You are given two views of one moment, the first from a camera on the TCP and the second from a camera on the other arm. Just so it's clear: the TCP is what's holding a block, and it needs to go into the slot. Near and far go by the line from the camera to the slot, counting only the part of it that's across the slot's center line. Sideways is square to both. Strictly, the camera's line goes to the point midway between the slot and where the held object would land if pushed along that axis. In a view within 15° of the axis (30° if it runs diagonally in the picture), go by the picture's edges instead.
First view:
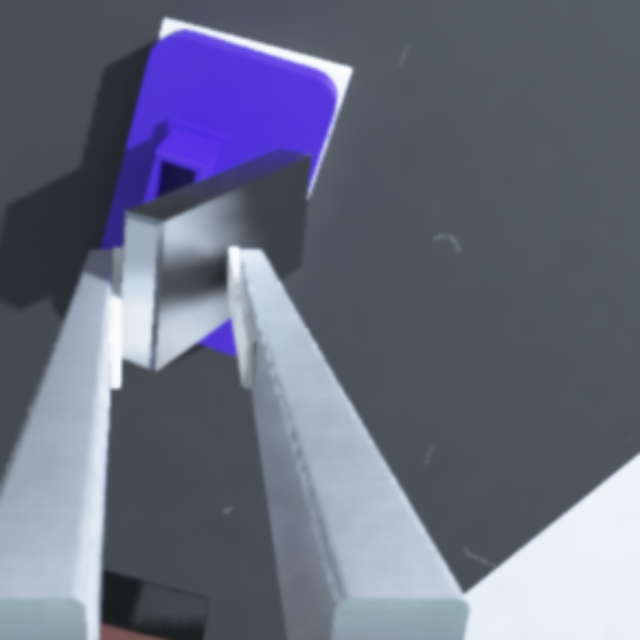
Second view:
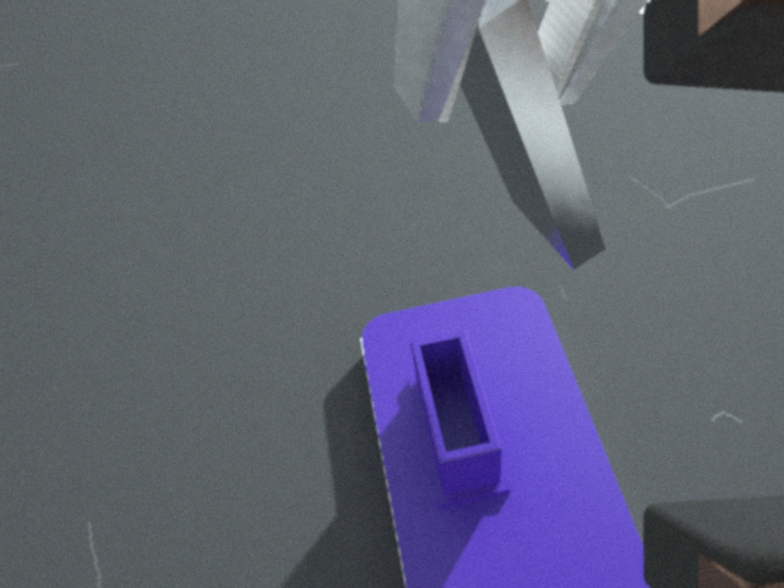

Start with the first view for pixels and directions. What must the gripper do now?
Swing the block's rear end 19° right, pivoting on its tip. Roll it 13° clockwise, as seen from its rear end. Shift the block 27 mm left and 28 mm farther from the camera. Then slide it straight in.
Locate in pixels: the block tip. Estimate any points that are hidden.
(291, 206)
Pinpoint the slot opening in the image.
(166, 212)
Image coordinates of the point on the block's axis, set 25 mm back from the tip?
(243, 233)
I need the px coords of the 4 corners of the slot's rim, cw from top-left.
(161, 159), (197, 171), (170, 263), (136, 251)
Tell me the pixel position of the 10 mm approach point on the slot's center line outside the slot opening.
(156, 227)
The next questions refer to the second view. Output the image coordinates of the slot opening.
(453, 391)
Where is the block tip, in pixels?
(557, 226)
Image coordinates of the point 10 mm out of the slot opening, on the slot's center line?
(451, 369)
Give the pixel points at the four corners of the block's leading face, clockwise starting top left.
(518, 204), (540, 189), (600, 251), (575, 267)
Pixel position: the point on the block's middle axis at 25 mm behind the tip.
(528, 151)
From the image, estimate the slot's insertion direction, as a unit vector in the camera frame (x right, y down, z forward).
[0.11, 0.60, 0.79]
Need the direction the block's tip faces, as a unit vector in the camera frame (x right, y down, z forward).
[0.42, 0.53, 0.74]
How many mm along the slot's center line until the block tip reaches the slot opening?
23 mm
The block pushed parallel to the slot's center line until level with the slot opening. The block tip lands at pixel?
(549, 286)
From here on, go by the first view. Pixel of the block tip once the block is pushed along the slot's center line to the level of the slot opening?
(301, 172)
